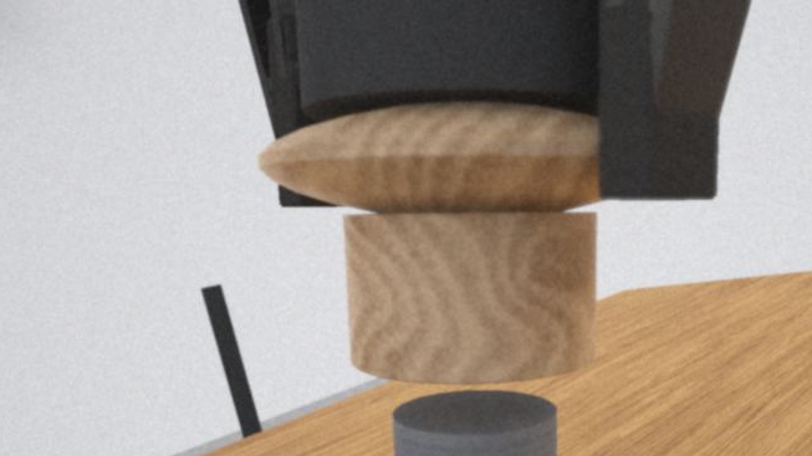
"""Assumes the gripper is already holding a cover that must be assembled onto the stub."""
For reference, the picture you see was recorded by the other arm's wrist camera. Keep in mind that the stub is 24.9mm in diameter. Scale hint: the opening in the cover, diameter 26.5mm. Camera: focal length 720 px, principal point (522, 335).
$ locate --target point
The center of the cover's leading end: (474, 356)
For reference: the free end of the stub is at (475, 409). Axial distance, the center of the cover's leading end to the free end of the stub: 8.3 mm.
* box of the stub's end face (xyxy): [392, 389, 556, 434]
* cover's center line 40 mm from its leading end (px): (468, 78)
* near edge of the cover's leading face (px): (475, 384)
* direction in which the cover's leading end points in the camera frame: [0.01, 0.99, 0.17]
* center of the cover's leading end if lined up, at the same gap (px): (474, 356)
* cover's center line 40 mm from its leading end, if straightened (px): (468, 78)
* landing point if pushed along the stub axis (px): (475, 409)

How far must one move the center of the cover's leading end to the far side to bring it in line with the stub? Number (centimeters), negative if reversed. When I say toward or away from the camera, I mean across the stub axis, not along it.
-0.01
